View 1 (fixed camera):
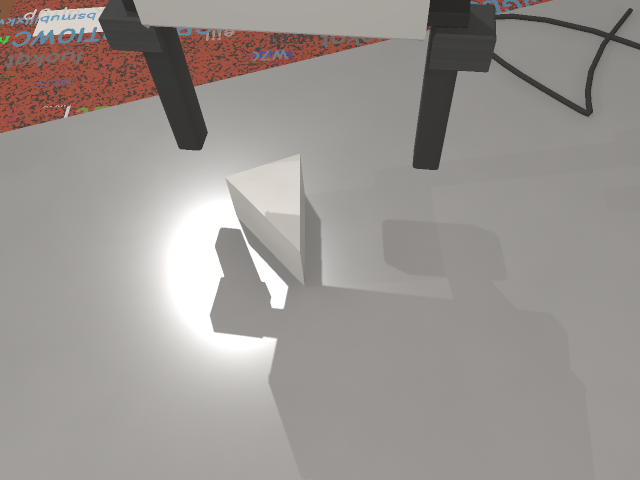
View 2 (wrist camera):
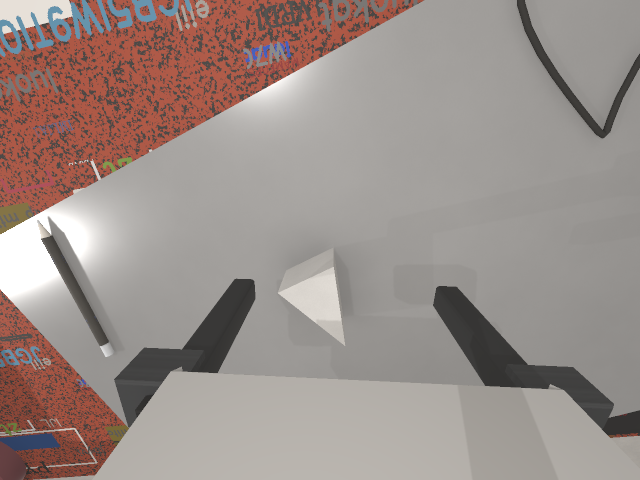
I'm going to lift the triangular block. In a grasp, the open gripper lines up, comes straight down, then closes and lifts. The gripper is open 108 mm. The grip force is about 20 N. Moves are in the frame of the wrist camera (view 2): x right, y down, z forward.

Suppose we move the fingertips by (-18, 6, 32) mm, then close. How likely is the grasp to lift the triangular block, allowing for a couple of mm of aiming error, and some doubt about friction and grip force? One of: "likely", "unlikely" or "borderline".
borderline

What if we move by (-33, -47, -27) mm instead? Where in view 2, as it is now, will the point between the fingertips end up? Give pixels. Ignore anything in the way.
(283, 210)

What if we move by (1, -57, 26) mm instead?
(341, 204)

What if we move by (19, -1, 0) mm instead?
(375, 291)

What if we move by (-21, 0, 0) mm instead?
(309, 292)

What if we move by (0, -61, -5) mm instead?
(344, 190)

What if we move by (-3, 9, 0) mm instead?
(339, 307)

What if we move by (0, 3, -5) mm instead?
(344, 299)
